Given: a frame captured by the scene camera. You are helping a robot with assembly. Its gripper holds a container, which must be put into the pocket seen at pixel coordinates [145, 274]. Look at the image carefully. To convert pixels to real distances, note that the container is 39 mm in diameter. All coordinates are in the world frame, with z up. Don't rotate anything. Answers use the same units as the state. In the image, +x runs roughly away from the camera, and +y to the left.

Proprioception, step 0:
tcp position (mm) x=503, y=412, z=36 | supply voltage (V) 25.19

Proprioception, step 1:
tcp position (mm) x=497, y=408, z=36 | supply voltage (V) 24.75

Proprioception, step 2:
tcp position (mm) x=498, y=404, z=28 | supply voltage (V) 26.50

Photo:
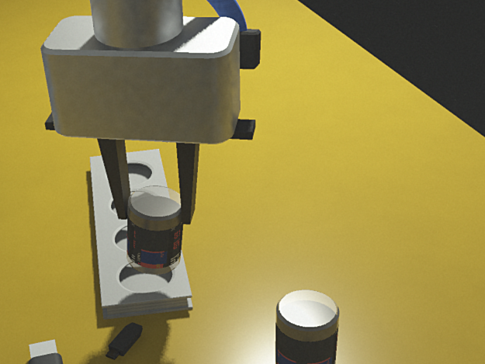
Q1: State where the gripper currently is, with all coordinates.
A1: x=498, y=404, z=28
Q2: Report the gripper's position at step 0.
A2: x=503, y=412, z=36
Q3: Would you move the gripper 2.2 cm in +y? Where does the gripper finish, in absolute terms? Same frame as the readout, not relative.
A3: x=498, y=426, z=28
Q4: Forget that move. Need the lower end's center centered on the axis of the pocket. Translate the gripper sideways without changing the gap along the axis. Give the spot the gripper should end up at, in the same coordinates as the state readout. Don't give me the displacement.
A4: x=515, y=410, z=28
